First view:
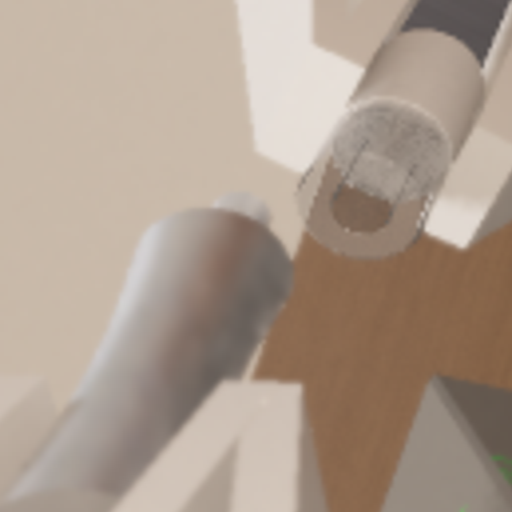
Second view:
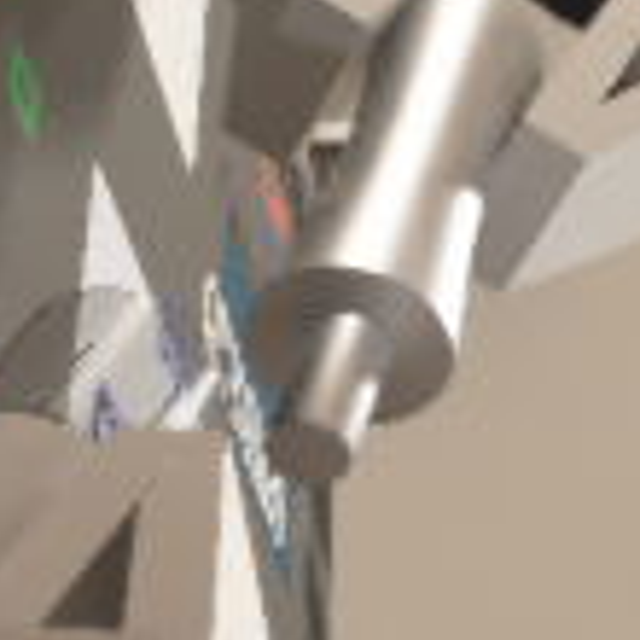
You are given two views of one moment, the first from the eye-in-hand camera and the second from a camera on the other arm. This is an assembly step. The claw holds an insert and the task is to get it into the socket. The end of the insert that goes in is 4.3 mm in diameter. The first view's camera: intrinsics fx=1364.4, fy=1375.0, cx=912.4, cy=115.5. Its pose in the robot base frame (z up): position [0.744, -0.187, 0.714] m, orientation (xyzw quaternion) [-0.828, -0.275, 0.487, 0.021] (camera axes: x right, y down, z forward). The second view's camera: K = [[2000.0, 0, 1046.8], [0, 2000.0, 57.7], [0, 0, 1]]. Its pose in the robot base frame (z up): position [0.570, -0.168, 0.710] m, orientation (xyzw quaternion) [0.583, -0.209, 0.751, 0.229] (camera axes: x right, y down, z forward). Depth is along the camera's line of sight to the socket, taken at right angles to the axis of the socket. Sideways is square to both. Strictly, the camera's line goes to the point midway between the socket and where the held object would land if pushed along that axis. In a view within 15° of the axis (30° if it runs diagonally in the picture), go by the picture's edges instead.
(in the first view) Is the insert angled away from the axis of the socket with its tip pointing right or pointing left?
Left

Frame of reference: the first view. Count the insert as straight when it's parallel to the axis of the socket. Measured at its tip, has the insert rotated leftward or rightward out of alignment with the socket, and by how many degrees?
Leftward, 5°

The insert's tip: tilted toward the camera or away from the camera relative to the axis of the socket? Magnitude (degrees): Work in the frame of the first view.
4° away

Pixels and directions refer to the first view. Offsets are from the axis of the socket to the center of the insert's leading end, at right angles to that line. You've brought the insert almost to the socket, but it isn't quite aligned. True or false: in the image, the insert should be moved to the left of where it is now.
False

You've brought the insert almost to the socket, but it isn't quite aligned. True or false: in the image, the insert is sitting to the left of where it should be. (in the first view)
True
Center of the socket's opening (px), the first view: (361, 209)
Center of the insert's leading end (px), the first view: (241, 214)
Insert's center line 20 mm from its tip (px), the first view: (167, 372)
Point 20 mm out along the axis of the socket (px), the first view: (278, 367)
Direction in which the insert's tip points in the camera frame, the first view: [-0.19, -0.45, 0.88]
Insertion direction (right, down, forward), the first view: [-0.09, -0.46, 0.89]
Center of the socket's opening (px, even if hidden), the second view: (130, 371)
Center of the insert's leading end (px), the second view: (307, 455)
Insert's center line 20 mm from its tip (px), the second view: (400, 212)
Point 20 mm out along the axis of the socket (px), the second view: (287, 156)
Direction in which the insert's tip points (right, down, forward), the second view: [0.05, 0.52, -0.85]
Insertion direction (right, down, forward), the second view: [-0.03, 0.46, -0.89]
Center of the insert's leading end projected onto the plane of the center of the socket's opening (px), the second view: (304, 460)
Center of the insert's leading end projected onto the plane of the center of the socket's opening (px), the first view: (243, 212)
